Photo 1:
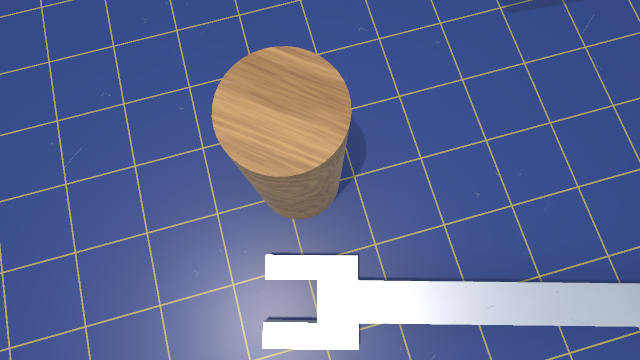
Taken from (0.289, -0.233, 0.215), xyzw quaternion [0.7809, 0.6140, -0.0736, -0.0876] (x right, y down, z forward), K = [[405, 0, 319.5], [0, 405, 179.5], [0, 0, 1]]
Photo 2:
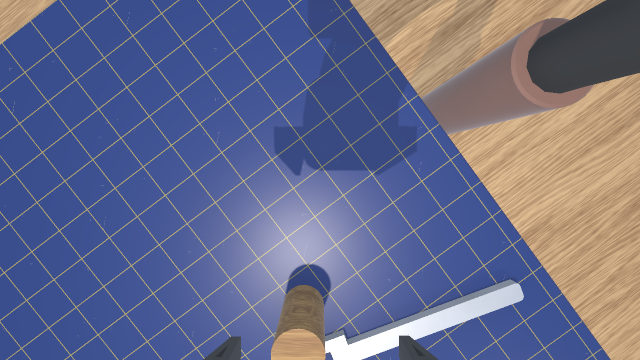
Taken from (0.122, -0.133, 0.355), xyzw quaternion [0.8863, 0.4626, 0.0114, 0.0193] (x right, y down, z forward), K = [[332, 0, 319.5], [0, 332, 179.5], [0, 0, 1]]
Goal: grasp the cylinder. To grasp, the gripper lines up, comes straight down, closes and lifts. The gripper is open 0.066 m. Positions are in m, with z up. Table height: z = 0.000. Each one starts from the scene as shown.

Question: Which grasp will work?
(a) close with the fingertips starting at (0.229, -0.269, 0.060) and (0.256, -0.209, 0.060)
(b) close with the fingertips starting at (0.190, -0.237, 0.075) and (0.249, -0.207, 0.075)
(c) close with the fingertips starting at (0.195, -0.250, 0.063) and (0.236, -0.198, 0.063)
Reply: (a)

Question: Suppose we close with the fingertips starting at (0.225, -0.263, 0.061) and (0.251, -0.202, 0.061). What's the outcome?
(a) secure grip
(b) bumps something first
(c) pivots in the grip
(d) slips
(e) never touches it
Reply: a

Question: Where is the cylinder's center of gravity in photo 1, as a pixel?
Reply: (292, 153)

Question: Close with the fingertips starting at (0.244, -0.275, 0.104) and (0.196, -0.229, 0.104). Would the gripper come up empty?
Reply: Yes

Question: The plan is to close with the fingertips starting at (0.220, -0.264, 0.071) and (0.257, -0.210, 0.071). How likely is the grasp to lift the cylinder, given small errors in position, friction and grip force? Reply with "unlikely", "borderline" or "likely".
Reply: likely

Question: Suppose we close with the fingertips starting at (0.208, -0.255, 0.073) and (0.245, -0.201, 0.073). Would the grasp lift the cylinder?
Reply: Yes

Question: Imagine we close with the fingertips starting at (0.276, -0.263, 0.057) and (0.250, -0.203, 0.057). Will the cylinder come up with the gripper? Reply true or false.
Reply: false

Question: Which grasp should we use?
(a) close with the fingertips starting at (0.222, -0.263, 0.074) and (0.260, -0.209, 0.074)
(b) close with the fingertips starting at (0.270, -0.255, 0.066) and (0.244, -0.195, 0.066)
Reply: (a)

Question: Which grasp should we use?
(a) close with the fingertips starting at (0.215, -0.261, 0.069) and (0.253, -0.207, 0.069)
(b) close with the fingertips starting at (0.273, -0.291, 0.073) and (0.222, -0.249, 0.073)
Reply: (a)
